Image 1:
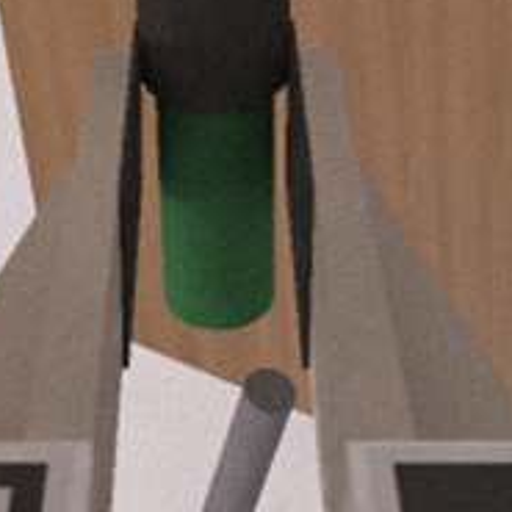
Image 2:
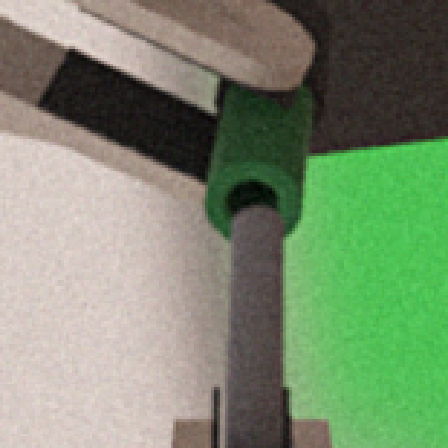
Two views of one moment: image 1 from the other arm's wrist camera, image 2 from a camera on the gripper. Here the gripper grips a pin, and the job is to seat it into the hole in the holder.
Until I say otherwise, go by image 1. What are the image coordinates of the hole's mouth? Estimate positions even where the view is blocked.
(219, 291)
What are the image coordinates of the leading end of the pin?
(270, 390)
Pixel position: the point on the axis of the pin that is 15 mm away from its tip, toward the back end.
(241, 473)
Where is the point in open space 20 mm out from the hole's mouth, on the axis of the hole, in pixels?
(222, 435)
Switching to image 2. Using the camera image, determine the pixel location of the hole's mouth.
(253, 205)
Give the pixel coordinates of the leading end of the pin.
(258, 225)
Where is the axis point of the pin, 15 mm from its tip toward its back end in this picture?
(256, 328)
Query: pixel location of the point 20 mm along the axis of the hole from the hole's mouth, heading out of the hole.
(238, 296)
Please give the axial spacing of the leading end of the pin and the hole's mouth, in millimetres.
13
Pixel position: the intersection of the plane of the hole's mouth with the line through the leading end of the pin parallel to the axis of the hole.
(267, 168)
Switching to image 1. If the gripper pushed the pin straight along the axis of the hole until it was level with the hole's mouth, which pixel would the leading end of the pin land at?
(269, 294)
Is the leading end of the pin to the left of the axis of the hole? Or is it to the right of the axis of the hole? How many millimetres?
5 mm right
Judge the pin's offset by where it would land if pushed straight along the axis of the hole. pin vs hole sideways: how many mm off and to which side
5 mm, right
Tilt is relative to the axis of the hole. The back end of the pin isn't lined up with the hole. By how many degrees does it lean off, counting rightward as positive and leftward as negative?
-12.7°
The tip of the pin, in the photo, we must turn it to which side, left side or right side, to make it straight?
left
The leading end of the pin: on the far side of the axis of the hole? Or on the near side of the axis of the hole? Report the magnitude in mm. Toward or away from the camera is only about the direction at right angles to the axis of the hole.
0 mm
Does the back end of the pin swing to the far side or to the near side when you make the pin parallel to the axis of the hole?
near side
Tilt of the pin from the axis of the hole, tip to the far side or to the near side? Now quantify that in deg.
9.3° to the near side
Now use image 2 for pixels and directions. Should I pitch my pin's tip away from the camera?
Yes.
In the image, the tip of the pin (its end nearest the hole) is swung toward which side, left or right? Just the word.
left
